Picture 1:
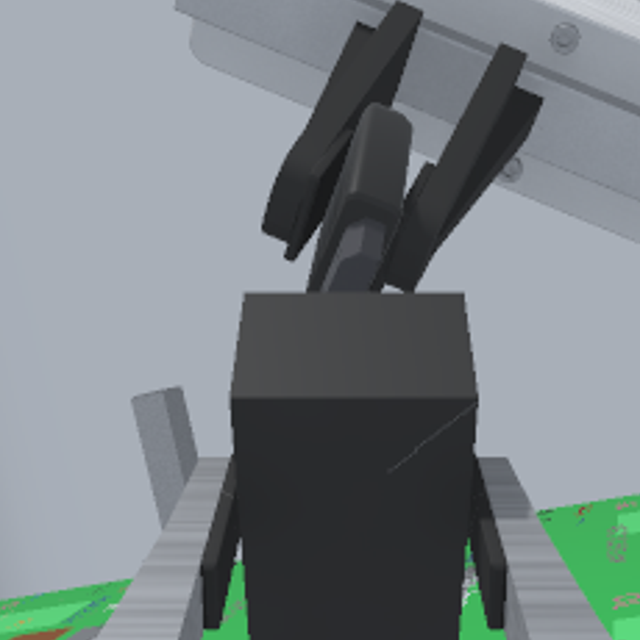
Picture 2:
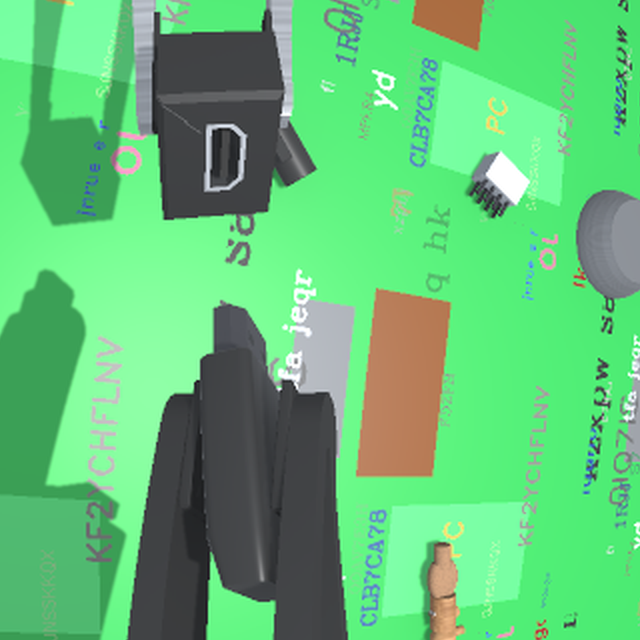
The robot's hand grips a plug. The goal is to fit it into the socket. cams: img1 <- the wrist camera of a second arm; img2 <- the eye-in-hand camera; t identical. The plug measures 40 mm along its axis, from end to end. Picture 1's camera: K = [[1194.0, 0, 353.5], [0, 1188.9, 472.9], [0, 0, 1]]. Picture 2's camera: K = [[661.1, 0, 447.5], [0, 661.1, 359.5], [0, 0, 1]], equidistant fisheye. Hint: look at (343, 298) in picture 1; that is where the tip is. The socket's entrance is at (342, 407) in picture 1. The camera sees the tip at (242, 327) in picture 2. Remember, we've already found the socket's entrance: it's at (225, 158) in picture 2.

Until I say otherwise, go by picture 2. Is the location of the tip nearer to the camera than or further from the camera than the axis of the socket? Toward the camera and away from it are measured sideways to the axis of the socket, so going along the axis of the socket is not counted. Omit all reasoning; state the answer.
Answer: Further
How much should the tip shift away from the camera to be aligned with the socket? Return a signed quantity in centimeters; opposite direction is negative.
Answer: -0.5
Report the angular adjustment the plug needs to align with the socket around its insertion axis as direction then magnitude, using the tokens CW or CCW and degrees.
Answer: CW 21
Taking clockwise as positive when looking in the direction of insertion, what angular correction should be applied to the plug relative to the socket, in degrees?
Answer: 21°
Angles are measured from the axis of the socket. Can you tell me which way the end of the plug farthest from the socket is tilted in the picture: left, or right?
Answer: Left
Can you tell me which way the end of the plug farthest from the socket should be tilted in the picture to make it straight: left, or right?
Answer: Right
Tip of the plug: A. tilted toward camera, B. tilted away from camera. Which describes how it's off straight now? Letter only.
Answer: B
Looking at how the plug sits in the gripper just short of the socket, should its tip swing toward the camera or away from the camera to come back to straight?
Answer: Its tip should swing 3° toward the camera.
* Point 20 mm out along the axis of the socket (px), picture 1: (343, 306)
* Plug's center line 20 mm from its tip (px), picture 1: (358, 219)
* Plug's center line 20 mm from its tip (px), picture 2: (249, 447)
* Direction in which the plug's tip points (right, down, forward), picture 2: [-0.19, -0.86, 0.47]
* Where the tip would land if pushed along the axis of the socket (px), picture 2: (224, 179)
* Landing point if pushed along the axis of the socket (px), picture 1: (341, 449)
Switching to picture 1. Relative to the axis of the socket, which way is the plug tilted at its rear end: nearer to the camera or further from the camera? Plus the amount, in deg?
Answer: Nearer, 3°
